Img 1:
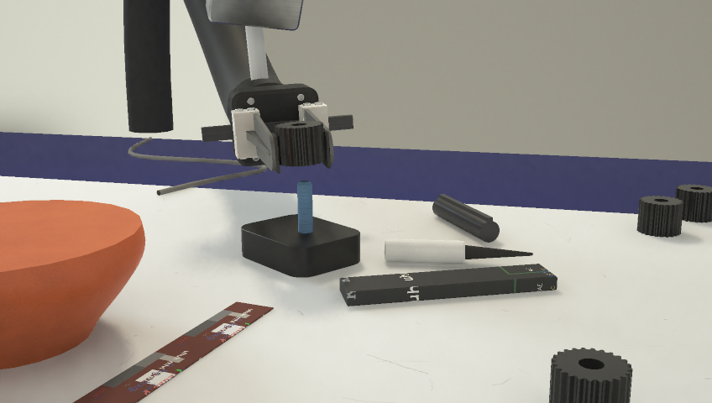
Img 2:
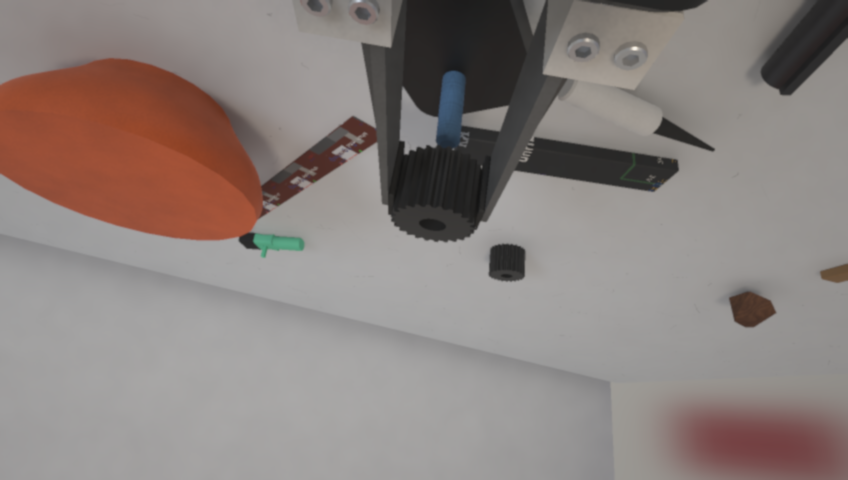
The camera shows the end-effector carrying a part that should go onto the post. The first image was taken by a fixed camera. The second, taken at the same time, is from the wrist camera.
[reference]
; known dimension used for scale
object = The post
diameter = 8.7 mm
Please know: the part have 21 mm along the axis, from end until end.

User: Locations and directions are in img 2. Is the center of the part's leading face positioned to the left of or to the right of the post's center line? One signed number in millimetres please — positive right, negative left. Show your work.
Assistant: Leading end at (441, 168), post at (447, 145)
Gap along the axis ≈ 11.1 mm
Pushed straight on, it lands at (444, 141)
Its miss has a component of 3.0 px left
Scale that way ≈ 2.84 px/mm
Offset = 3.0 / 2.84 = 1.1 mm
Answer: -1.1
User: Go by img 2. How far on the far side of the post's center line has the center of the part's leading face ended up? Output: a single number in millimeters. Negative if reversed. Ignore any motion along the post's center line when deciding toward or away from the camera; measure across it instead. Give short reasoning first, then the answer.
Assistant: Img 2: leading end at (441, 168), post at (447, 145)
Img 1: leading end at (301, 161), post at (304, 181)
Let g be the gap along the axis, d the offset away from img 2's camera, and s the offset to the right in img 2
s ≈ -1.0 mm
In img 2 it looks 8.0 mm out along the axis: 0.83 g + 0.56 d = 8.0
In img 1 it looks 11.2 mm out along the axis: 0.98 g - 0.2 d + 0.04 s = 11.2
Solving: g = 11.0 mm, d = -2.1 mm
Answer: -2.1
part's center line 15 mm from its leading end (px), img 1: (299, 135)
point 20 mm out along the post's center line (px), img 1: (303, 146)
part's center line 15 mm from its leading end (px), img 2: (435, 207)
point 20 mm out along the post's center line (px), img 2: (442, 194)
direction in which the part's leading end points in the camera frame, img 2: [0.15, -0.91, 0.39]
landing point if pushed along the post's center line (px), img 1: (302, 180)
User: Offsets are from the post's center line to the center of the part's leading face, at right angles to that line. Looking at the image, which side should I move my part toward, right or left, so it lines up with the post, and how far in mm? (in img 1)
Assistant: Right, 1.5 mm
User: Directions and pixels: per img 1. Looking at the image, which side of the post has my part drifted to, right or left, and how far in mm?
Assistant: Left, 1.5 mm
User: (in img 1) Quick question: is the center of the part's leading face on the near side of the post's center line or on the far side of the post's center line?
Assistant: far side
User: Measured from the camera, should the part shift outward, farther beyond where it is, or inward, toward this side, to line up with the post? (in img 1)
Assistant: Inward
